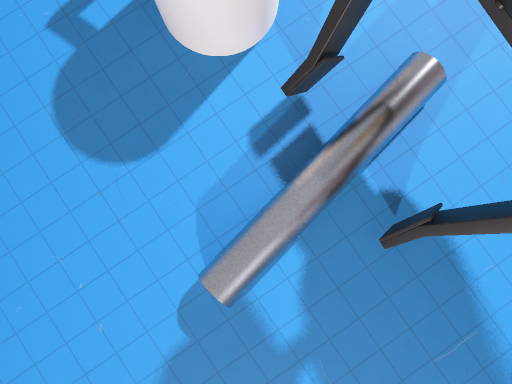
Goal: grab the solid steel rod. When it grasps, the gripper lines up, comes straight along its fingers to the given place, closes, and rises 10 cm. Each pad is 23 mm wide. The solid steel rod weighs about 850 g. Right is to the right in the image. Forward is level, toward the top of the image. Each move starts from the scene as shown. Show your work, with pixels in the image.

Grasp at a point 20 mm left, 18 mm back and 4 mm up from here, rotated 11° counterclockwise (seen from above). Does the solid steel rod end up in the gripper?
Open fingertips: [251, 131] and [367, 253]
Their height above the table: 18 mm
Way in: clear.
The fingers overlap it by 24 mm from their tips.
Width at the pads: 27 mm
Once gripped, the pads press on it head-on.
Weight: about 850 g
Center of mass: [323, 177]
The pads can hold that.
Answer: Yes

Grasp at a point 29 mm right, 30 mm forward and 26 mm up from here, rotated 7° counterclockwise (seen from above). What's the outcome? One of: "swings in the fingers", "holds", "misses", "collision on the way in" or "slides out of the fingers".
Open fingertips: [343, 33] and [461, 170]
Their height above the table: 39 mm
Way in: clear.
Between the pads: nothing. They close 6 mm short of it.
Answer: misses

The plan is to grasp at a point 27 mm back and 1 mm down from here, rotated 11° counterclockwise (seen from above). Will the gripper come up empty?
Open fingertips: [284, 148] and [399, 268]
Their height above the table: 13 mm
Way in: clear.
The fingers overlap it by 32 mm from their tips.
Width at the pads: 27 mm
Once gripped, the pads press on it head-on.
Weight: about 850 g
Center of mass: [323, 177]
The pads can hold that.
Answer: No.
